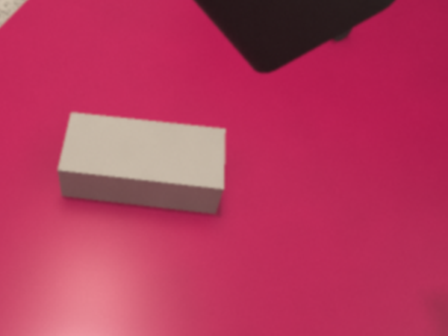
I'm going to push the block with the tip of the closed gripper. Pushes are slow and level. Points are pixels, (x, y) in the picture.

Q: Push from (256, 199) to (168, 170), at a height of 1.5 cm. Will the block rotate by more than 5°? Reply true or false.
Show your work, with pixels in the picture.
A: In the picture, it goes mostly left.
The center of mass is at (142, 162).
The push's line passes through the center of mass.
Pushing left, through the center of mass, slides it with almost no turn.
Answer: false
